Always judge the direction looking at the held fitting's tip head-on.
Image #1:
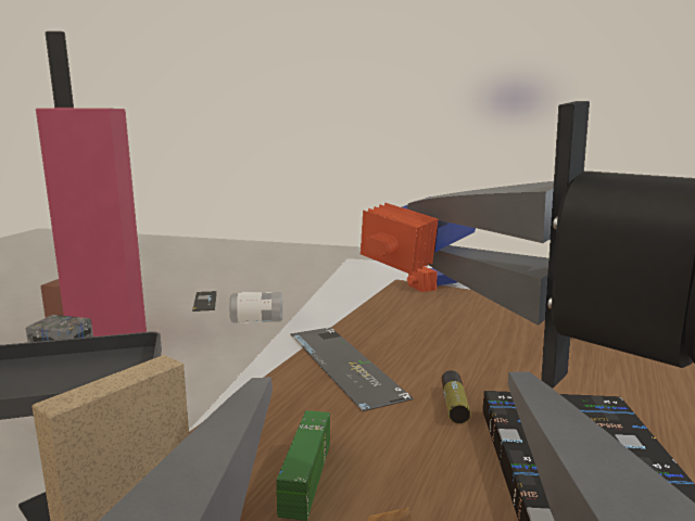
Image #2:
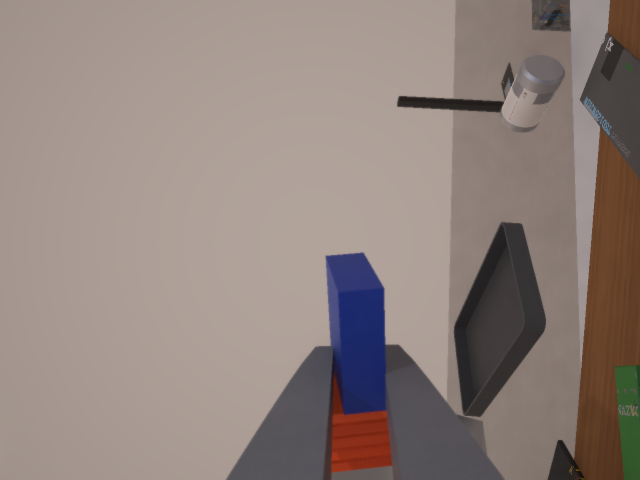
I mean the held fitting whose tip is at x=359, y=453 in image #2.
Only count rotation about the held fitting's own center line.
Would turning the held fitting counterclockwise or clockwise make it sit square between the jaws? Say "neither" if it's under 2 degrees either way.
Counterclockwise
